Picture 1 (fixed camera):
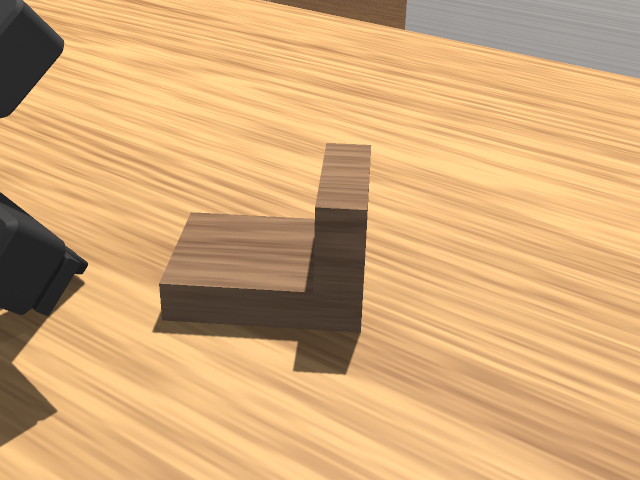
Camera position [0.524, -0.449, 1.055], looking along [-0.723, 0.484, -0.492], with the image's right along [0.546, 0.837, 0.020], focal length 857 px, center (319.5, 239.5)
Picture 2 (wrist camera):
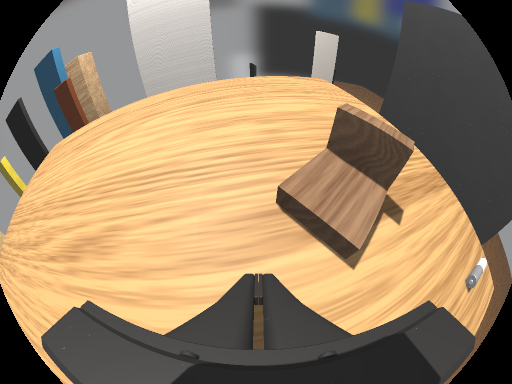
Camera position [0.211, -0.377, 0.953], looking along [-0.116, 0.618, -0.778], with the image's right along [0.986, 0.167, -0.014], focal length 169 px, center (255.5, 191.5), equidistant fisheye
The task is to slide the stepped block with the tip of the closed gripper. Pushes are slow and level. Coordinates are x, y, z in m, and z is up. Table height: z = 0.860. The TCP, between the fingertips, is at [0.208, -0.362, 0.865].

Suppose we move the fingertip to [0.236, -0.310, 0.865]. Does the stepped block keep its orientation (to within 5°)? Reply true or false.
false

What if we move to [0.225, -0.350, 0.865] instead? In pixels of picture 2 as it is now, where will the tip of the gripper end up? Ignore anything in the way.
[293, 259]

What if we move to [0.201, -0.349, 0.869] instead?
[248, 250]

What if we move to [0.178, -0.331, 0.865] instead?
[218, 219]
